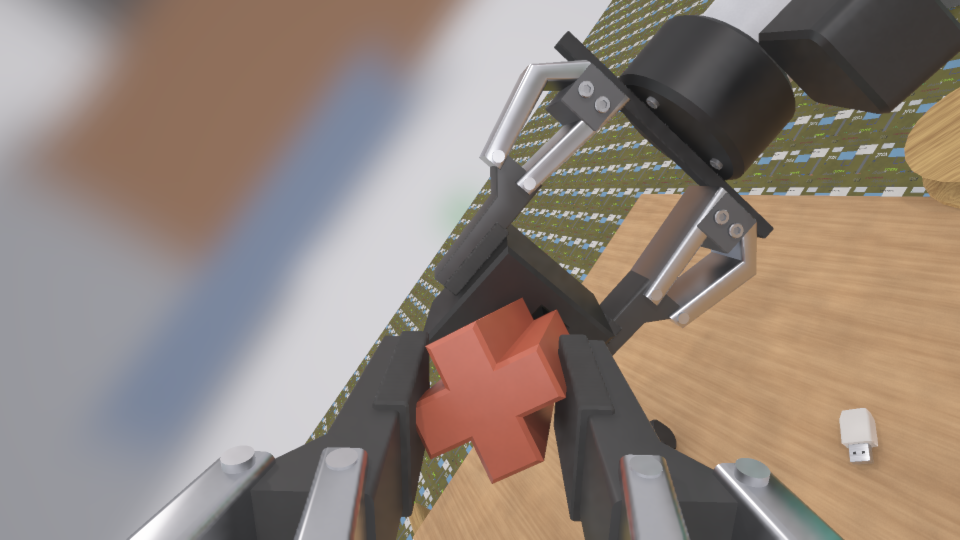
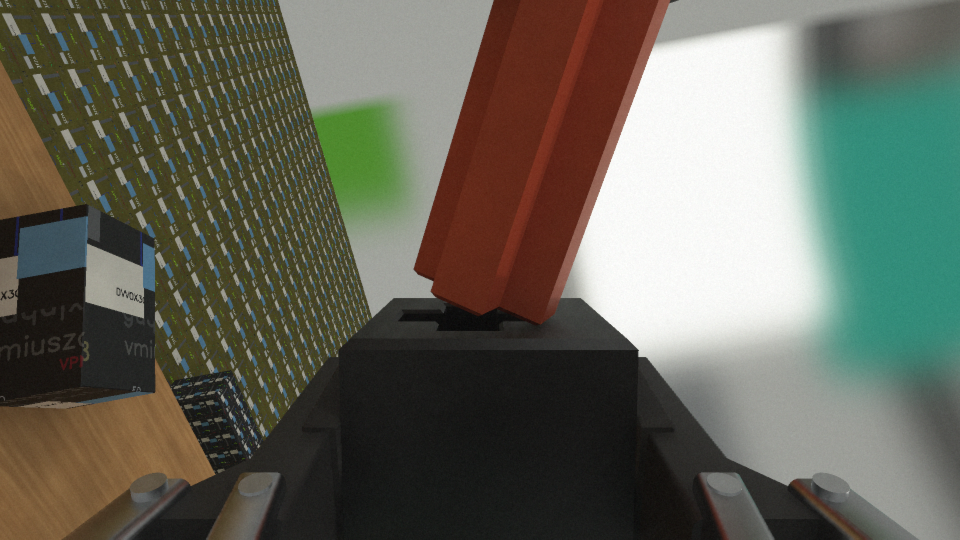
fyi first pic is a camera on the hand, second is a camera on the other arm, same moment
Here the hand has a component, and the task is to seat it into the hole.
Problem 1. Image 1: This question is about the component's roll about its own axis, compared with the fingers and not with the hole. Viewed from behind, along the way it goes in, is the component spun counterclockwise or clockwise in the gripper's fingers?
counterclockwise
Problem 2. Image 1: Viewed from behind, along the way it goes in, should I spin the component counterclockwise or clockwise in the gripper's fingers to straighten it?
clockwise
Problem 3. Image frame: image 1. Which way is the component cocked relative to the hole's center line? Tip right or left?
right
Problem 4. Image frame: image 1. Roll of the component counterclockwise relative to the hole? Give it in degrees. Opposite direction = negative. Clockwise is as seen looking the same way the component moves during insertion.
-21
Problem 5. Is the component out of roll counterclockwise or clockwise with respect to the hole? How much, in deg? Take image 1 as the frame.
clockwise, 21°
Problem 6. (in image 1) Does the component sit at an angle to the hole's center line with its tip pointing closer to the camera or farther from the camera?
farther
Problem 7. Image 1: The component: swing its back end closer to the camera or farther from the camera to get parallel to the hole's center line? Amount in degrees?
farther, 18°
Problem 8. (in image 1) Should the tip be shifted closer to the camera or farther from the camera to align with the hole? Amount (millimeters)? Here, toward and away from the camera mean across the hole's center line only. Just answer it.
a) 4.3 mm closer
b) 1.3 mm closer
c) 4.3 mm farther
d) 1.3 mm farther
c
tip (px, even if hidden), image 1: (526, 341)
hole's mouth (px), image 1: (526, 346)
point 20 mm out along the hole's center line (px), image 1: (529, 372)
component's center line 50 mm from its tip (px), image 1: (509, 365)
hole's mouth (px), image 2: (469, 315)
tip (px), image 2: (483, 295)
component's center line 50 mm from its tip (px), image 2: (563, 56)
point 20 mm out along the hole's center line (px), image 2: (469, 223)
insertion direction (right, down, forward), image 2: [0.00, 0.99, 0.10]
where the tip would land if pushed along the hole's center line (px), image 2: (483, 317)
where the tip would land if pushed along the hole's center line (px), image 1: (526, 335)
